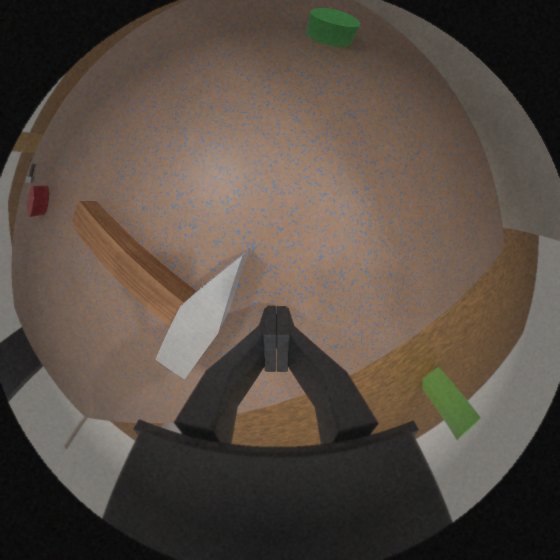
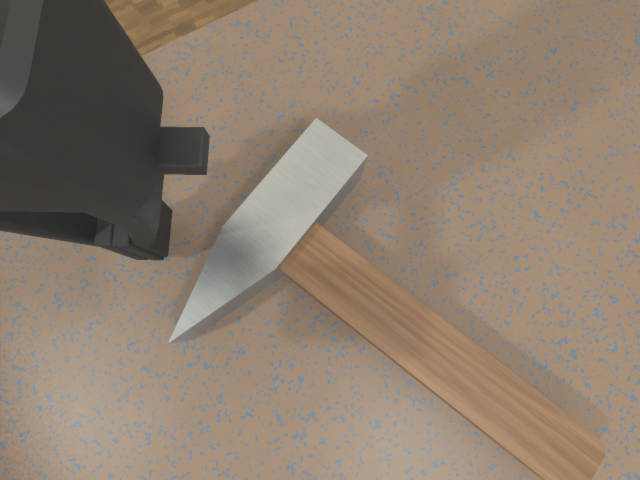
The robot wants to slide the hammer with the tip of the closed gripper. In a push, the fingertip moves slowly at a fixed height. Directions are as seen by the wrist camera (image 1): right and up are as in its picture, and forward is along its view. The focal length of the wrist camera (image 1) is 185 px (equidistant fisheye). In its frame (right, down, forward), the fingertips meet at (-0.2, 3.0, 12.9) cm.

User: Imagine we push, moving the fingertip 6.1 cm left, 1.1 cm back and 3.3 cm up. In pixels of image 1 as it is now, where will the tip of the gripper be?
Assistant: (188, 275)

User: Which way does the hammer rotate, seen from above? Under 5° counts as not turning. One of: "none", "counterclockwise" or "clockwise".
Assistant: counterclockwise

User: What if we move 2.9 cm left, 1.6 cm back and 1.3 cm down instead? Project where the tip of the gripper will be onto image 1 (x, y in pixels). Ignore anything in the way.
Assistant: (231, 346)
